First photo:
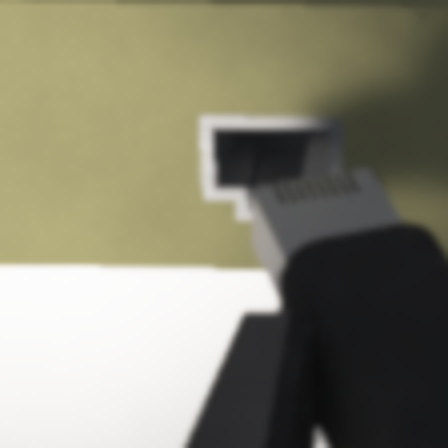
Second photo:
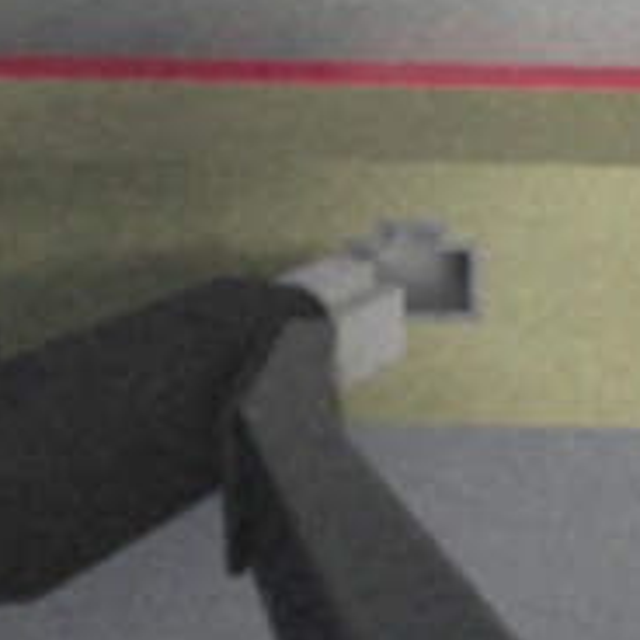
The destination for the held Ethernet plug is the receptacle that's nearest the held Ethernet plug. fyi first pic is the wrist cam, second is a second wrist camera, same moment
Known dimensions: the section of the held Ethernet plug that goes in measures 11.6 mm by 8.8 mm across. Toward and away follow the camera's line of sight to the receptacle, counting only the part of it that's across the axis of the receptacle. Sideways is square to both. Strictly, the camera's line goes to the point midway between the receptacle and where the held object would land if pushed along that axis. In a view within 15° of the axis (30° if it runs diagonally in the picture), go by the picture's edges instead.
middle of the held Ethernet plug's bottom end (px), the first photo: (310, 206)
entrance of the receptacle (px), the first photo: (271, 159)
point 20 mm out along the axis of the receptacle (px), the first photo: (248, 248)
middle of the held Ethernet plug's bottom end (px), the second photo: (352, 313)
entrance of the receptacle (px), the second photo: (413, 281)
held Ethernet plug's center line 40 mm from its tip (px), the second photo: (79, 445)
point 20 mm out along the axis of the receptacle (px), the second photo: (386, 361)
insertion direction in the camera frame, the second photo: [-0.01, -0.27, 0.96]
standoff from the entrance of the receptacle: 10.0 mm
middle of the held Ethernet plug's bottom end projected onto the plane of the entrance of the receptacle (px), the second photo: (368, 276)
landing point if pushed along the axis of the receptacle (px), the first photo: (318, 164)
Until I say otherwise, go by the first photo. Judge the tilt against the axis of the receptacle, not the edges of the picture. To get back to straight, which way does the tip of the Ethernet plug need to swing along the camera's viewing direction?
Away from the camera
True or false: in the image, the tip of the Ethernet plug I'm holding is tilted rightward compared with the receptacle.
False
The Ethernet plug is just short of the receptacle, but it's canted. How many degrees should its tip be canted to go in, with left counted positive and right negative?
-22°
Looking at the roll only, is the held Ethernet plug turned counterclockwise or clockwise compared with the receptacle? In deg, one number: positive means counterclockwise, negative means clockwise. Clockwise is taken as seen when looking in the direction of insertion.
1
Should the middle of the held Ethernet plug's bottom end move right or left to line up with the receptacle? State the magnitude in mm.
left, 4.7 mm
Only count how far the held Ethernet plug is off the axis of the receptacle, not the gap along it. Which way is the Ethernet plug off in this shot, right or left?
It's off to the right.
